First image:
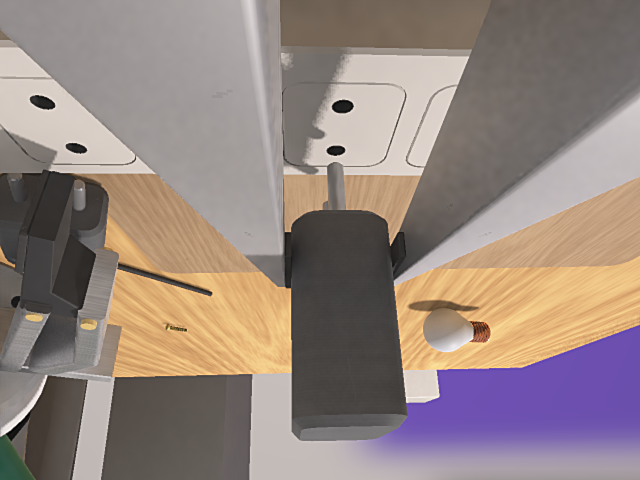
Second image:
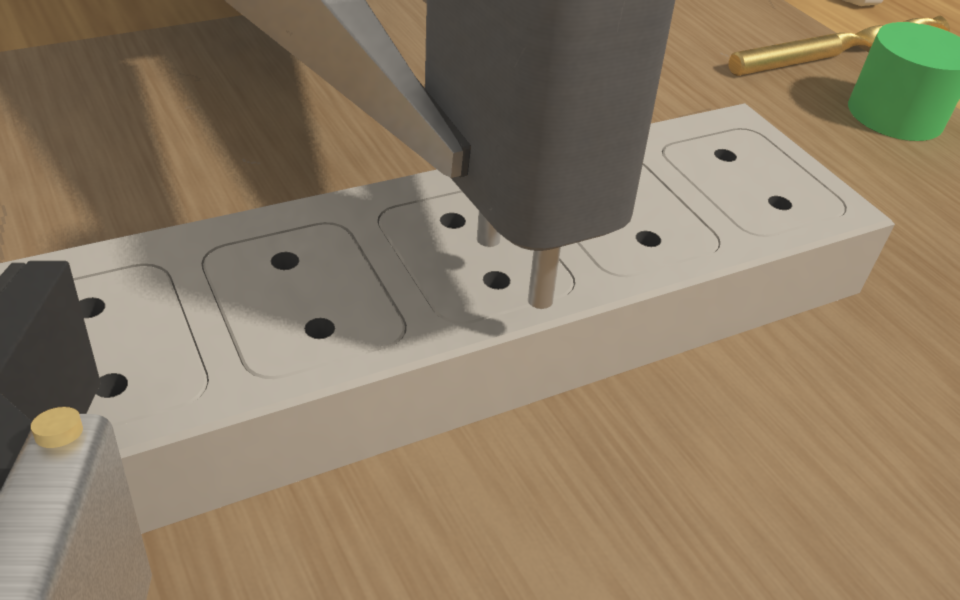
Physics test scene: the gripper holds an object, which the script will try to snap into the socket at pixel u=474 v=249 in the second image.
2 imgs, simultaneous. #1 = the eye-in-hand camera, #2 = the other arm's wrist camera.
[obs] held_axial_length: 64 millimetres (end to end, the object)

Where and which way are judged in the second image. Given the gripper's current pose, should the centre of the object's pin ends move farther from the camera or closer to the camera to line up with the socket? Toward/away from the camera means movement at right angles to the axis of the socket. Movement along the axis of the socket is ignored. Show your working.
The second image: tip at (513, 271), socket at (474, 249)
The first image: tip at (332, 185), socket at (339, 130)
Let g be the gap along the axis, d the offset away from the second image's camera, and s the offset to the right in the second image
s ≈ 7.7 mm
In the second image it looks -3.1 mm out along the axis: 0.77 g + 0.64 d - 0.02 s = -3.1
In the first image it looks 14.9 mm out along the axis: 0.82 g - 0.44 d + 0.36 s = 14.9
Solving: g = 7.5 mm, d = -13.6 mm
Answer: farther
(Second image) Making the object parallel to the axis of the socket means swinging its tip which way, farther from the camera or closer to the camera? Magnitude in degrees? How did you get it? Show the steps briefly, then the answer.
If it were straight, the object would be seen about 49° from end-on
It's seen about 53° from end-on
Its tail end leans 53 - 49 = 4° farther from the camera, so its tip points closer to the camera
Answer: farther, 4°
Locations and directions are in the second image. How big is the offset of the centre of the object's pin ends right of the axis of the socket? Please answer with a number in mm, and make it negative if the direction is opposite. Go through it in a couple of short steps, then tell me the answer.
Tip at (513, 271), socket at (474, 249)
Gap along the axis ≈ 7.5 mm
Pushed straight in, it lands at (508, 302)
Its miss has a component of 40.9 px right
Scale that way ≈ 5.33 px/mm
Offset = 40.9 / 5.33 = 7.7 mm
Answer: 7.7
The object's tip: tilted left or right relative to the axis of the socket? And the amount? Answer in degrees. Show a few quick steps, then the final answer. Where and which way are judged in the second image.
Tip at (513, 271)
30 mm back along its center line: (529, 118)
If it were straight, that would be at (535, 125)
The difference has a component of 7.3 px left
At about 6.47 px/mm, that's 7.3 / 6.47 = 1.1 mm
Its tail end leans asin(1.1 / 30) = 2° that way, so its tip points right
Answer: right, 2°
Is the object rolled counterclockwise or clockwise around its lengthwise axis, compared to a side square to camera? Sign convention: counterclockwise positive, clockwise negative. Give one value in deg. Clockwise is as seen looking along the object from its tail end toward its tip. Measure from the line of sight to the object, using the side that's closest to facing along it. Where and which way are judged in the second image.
32
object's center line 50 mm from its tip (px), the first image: (340, 368)
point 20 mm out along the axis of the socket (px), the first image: (342, 200)
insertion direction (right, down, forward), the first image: [-0.02, -0.92, 0.39]
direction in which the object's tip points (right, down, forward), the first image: [-0.03, -0.89, 0.45]
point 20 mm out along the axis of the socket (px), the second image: (483, 163)
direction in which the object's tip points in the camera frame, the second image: [-0.05, 0.77, 0.64]
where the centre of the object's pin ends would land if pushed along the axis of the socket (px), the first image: (331, 162)
